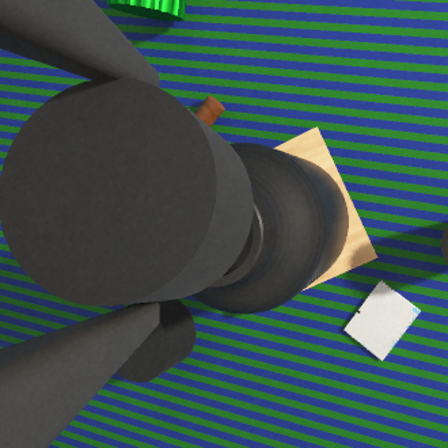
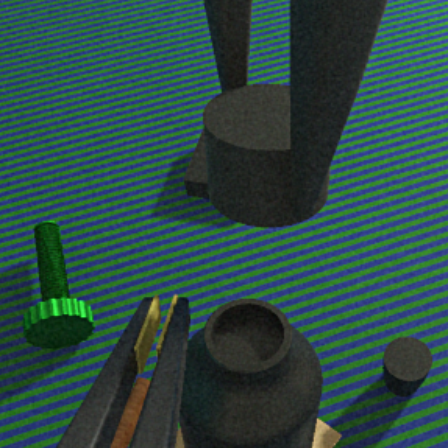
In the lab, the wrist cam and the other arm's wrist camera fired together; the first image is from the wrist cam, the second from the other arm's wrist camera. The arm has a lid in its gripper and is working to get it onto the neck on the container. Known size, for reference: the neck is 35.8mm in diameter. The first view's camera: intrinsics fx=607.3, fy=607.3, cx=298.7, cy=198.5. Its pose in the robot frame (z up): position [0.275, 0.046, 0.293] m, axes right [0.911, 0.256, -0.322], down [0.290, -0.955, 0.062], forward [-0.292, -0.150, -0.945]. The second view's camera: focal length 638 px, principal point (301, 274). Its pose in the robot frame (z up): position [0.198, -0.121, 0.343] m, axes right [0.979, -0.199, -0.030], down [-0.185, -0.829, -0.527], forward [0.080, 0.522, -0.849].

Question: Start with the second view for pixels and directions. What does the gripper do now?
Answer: Tilt the lid's tail end 8° closer to the camera, pivoting on its leading end. Shift the lid 7.3 mm left and 14.0 mm closer to the camera. Then push it straight on.
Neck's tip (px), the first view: (210, 233)
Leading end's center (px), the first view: (164, 207)
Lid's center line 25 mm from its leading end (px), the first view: (113, 191)
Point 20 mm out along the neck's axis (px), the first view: (187, 237)
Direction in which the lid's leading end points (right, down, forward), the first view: [0.15, 0.13, 0.98]
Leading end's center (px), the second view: (268, 190)
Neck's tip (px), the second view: (247, 333)
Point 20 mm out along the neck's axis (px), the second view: (247, 303)
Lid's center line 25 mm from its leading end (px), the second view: (268, 124)
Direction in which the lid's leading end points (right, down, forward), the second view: [-0.04, 0.72, 0.69]
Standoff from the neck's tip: 65.7 mm
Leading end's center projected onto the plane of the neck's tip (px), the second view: (265, 304)
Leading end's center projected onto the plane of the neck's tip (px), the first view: (247, 205)

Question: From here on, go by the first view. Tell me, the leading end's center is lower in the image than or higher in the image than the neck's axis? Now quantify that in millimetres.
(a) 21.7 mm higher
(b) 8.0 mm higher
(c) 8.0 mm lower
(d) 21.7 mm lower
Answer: b

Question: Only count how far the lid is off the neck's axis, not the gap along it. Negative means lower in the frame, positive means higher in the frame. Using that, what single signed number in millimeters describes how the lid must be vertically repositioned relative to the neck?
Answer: -8.0 mm

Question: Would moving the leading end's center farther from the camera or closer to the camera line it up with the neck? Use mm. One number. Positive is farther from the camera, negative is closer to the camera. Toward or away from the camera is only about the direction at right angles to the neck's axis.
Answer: 13.6

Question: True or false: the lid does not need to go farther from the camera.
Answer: False
